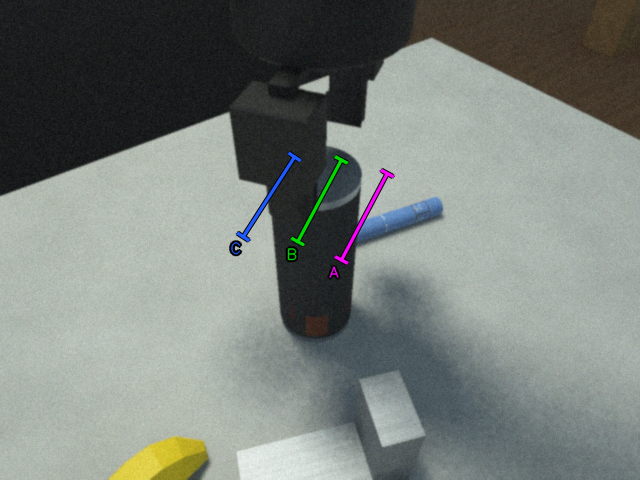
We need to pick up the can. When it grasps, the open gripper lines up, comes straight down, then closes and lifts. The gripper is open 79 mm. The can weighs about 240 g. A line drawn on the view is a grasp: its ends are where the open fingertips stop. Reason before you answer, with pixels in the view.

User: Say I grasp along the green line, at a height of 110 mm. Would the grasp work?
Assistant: Open fingertips: (297, 241) and (341, 159)
Way in: clear.
The fingers overlap it by 24 mm from their tips.
Width at the pads: 53 mm
Once gripped, the pads press on it head-on.
Weight: about 240 g
Center of mass: (315, 252), 1 mm horizontally from the middle of where it's gripped
The pads can hold that.
Answer: Yes
